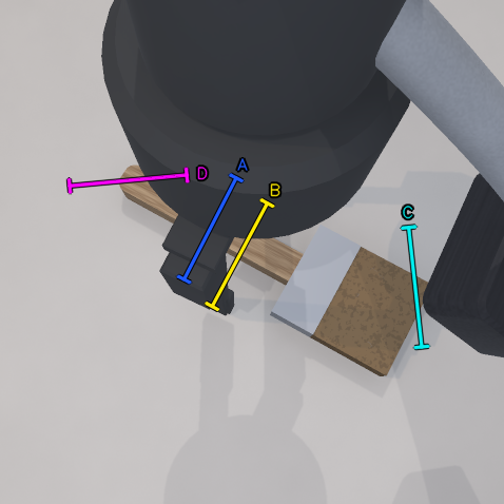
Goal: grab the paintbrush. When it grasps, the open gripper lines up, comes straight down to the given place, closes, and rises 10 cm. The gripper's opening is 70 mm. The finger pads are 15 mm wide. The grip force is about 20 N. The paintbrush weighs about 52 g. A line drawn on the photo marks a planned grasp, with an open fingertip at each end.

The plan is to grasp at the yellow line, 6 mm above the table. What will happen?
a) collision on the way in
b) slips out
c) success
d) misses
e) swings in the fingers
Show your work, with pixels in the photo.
Open fingertips: [212, 306] and [267, 203]
Way in: clear.
The fingers overlap it by 6 mm from their tips.
Width at the pads: 18 mm
Once gripped, the pads press on it head-on.
Weight: about 52 g
Center of mass: [296, 271], 34 mm horizontally from the middle of where it's gripped
The pads can hold that.
Answer: c
